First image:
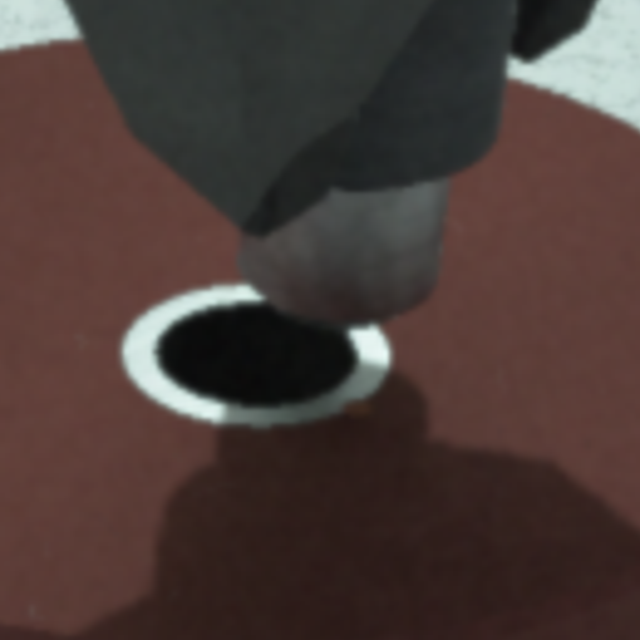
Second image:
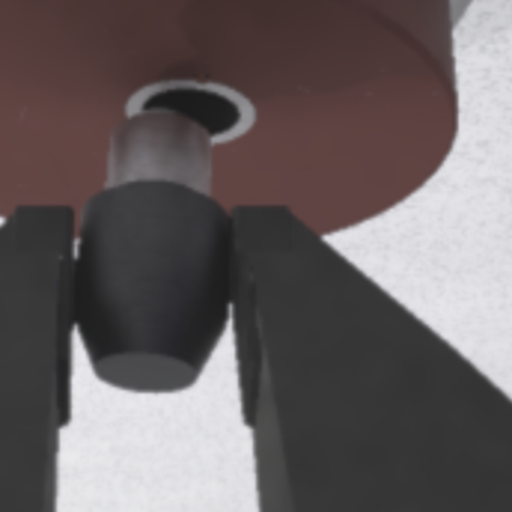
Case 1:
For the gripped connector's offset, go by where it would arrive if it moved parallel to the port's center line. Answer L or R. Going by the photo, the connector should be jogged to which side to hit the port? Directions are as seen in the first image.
L
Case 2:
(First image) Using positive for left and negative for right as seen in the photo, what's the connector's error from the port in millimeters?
-5 mm
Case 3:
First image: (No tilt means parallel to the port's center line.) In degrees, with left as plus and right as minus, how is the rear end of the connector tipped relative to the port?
-3°
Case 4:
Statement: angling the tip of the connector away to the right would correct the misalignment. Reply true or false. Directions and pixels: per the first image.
true
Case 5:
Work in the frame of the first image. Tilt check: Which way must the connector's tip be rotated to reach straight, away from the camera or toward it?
The tip must be rotated 3° toward the camera.
